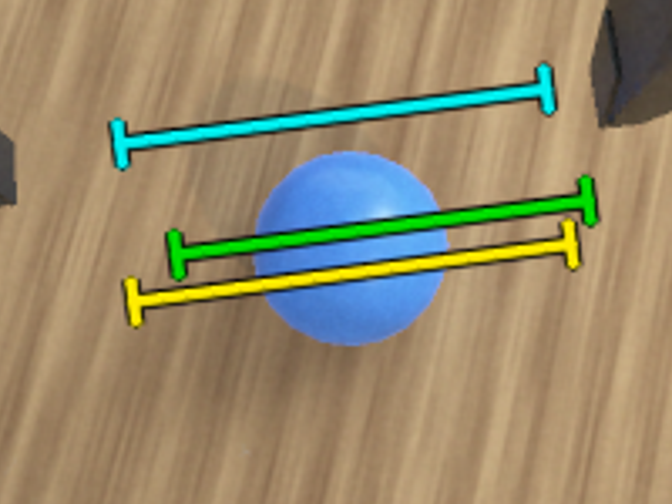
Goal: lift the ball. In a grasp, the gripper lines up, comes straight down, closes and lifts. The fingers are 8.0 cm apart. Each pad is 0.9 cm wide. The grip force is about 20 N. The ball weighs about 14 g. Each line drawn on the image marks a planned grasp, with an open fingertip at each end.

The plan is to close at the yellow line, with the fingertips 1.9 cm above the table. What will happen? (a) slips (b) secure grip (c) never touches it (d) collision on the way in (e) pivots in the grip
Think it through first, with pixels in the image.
Open fingertips: (133, 302) and (570, 244)
Way in: clear.
The fingers overlap it by 1.6 cm from their tips.
Width at the pads: 3.4 cm
Once gripped, the pads press on it about 10° from head-on.
Weight: about 14 g
Center of mass: (350, 248), 0.5 cm horizontally from the middle of where it's gripped
The pads can hold that.
Answer: b
